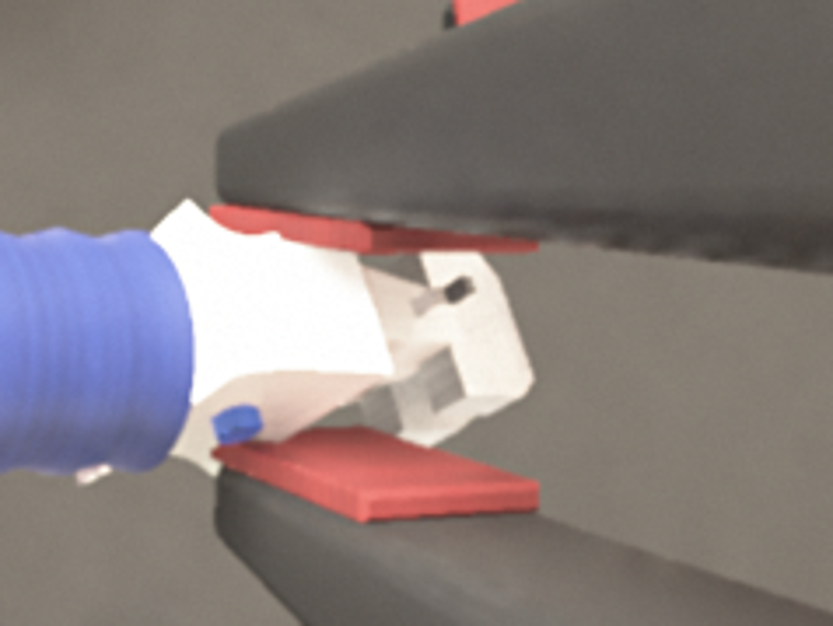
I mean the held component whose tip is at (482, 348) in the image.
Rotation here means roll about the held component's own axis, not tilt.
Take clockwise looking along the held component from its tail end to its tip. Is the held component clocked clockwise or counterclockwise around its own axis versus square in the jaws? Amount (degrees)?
Counterclockwise, 29°
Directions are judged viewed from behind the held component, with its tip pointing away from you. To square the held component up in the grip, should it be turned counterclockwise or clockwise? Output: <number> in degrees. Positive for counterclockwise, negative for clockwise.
-29
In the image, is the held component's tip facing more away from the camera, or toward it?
Away
